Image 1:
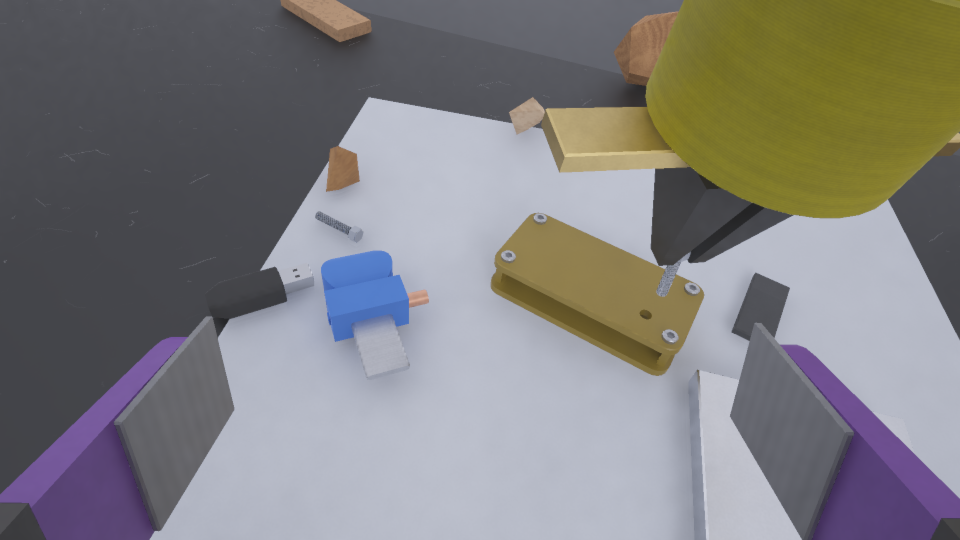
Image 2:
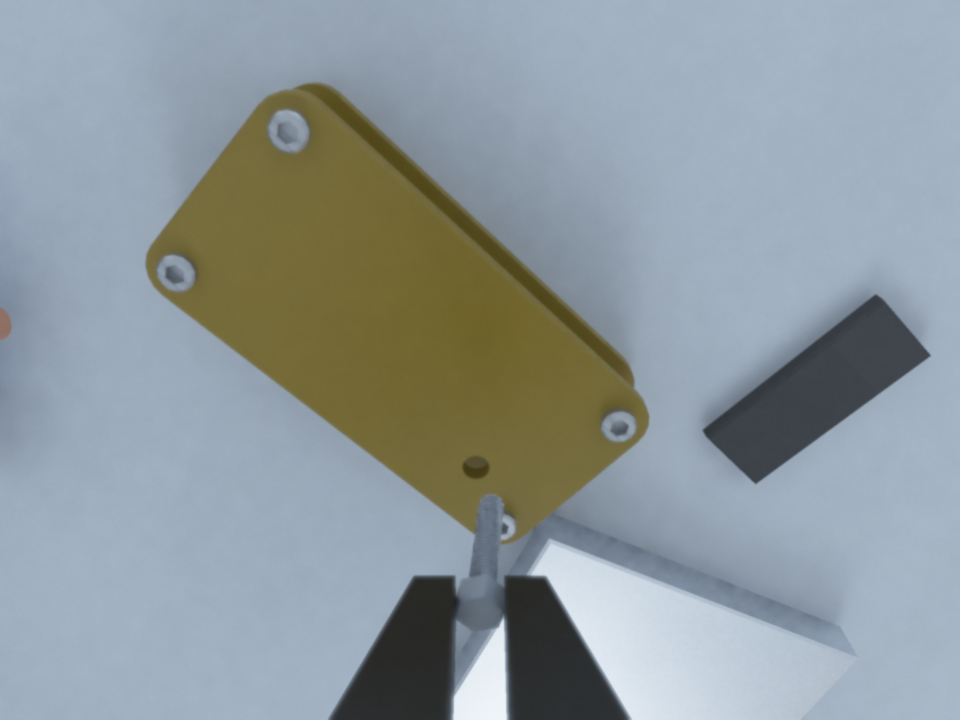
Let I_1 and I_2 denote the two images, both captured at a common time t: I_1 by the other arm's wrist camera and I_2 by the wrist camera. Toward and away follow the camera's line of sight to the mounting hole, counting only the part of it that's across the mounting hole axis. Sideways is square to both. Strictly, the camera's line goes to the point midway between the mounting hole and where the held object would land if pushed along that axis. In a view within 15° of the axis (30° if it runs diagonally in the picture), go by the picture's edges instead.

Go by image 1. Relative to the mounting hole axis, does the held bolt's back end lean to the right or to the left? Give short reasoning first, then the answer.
Tip at [661, 292]
10 mm back along its center line: [669, 274]
If it were straight, that would be at [671, 274]
The difference has a component of 1.5 px to the left
At about 2.96 px/mm, that's 1.5 / 2.96 = 0.5 mm
Its back end leans asin(0.5 / 10) = 3° that way, so its tip points to the right
Final answer: Left
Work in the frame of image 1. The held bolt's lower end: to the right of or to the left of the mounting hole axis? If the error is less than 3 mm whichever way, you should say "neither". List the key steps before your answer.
Tip at [661, 292], mounting hole at [645, 314]
Gap along the axis ≈ 11.5 mm
Pushed straight in, it lands at [651, 312]
Its miss has a component of 4.0 px to the right
Scale that way ≈ 2.74 px/mm
Offset = 4.0 / 2.74 = 1.5 mm
Final answer: neither
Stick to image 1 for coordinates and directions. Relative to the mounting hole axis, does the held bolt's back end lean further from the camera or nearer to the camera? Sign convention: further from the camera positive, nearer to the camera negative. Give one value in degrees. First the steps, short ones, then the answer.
If it were straight, the held bolt would be seen about 46° from end-on
It's seen about 44° from end-on
Its back end leans 46 - 44 = 2° nearer to the camera, so its tip points further from the camera
Final answer: -2
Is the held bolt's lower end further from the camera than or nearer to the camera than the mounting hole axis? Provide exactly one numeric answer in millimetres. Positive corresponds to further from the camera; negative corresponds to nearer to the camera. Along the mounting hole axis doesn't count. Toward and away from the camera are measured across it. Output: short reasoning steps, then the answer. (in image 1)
Image 1: tip at [661, 292], mounting hole at [645, 314]
Image 2: tip at [491, 504], mounting hole at [476, 467]
Let g be the gap along the axis, d the offset away from image 1's camera, and s the offset to the right in image 1
s ≈ 1.5 mm
In image 1 it looks 9.7 mm out along the axis: 0.69 g + 0.72 d = 9.7
In image 2 it looks 5.6 mm out along the axis: 0.55 g - 0.63 d + 0.55 s = 5.6
Solving: g = 11.5 mm, d = 2.5 mm
Final answer: 2.5
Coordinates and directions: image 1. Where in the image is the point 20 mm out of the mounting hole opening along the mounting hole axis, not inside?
[663, 279]
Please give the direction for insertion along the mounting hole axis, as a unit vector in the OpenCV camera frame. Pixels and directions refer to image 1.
[-0.09, 0.67, 0.73]
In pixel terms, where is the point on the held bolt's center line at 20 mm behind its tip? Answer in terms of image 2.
[481, 593]
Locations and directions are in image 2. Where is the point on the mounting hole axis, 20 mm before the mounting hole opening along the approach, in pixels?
[473, 542]
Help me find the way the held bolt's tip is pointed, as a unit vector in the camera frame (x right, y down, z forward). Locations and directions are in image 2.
[0.08, -0.42, 0.91]
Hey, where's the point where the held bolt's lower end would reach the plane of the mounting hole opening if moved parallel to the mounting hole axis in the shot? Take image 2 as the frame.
[491, 464]
